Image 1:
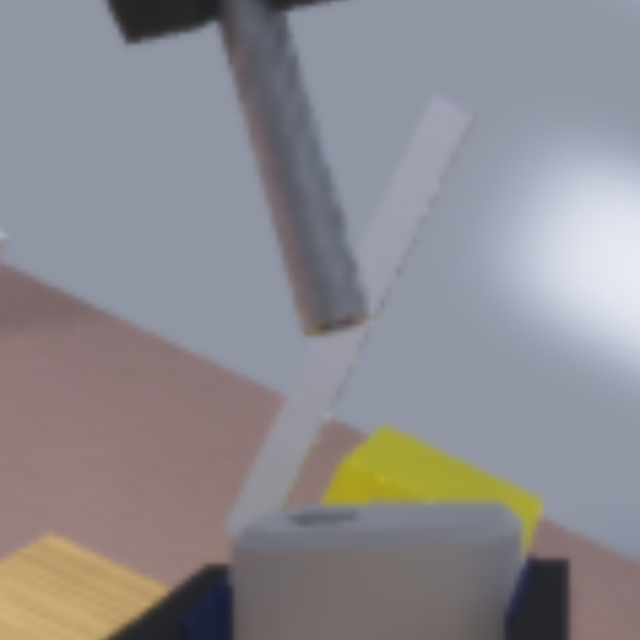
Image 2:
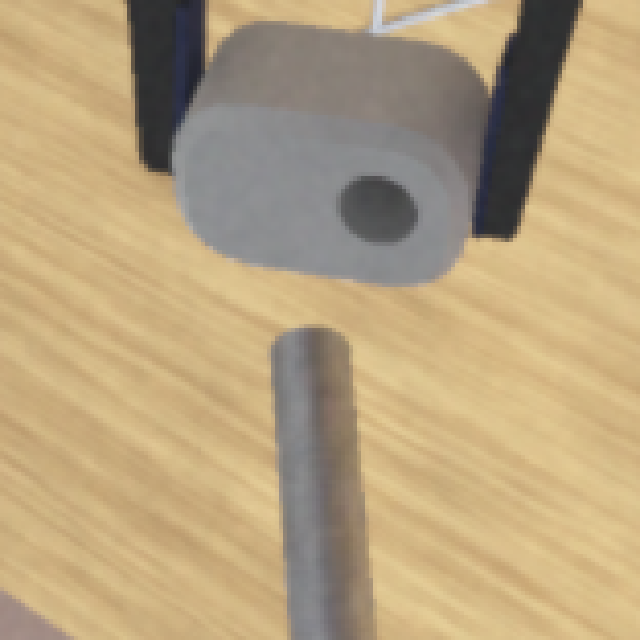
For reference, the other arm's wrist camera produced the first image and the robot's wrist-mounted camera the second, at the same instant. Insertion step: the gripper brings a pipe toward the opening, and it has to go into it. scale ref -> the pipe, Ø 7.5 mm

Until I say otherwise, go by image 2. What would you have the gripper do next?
Tilt the pipe's back end 19° to the left and 7° toward the viewer, pivoting on its leading end. Shift the pipe 1.9 mm to the right and 0.8 mm toward the viewer. Then slide it straight in.
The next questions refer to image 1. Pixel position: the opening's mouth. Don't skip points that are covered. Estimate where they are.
[321, 517]
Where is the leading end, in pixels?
[338, 324]
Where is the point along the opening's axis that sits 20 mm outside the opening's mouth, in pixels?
[318, 333]
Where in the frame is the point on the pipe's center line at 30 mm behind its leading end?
[268, 76]
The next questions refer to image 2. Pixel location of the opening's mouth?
[377, 210]
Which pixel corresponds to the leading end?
[309, 351]
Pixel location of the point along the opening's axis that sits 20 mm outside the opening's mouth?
[333, 345]
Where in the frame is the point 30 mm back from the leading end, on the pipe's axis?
[333, 638]
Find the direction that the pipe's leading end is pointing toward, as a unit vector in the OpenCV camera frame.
[-0.08, -0.90, 0.42]
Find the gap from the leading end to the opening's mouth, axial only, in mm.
20.9 mm
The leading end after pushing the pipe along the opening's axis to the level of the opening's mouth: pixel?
[357, 210]
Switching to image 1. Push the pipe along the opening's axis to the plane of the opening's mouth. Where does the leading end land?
[340, 516]
